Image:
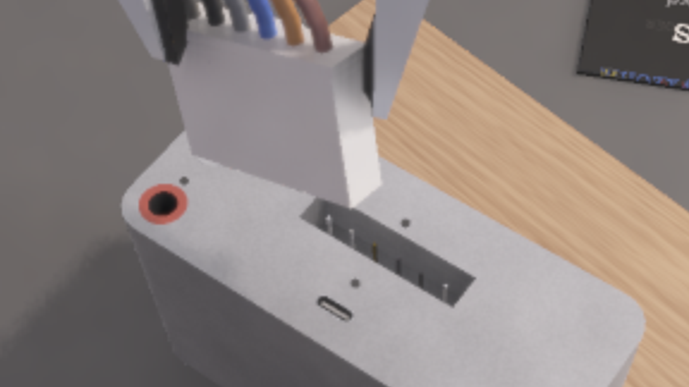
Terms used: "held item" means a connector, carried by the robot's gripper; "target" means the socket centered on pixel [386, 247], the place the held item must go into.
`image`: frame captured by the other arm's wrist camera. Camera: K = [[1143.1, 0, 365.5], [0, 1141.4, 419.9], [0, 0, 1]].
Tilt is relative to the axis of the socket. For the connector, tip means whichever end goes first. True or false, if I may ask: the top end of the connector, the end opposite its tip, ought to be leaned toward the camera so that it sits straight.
True

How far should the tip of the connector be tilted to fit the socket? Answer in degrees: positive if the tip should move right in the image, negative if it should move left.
-4°

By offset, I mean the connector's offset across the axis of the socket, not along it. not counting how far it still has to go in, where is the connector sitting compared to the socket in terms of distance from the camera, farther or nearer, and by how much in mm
nearer, 3.1 mm

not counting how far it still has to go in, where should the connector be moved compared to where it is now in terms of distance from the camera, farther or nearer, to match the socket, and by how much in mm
farther, 3.1 mm

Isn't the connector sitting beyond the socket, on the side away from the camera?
No

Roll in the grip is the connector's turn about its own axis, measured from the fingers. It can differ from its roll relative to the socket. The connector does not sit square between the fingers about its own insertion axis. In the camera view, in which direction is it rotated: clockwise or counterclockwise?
Clockwise

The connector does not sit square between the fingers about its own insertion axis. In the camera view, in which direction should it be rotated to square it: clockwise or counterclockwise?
Counterclockwise

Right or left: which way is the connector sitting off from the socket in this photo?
left

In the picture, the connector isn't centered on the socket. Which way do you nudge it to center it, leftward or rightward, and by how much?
Rightward, 18.7 mm

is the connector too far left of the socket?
yes
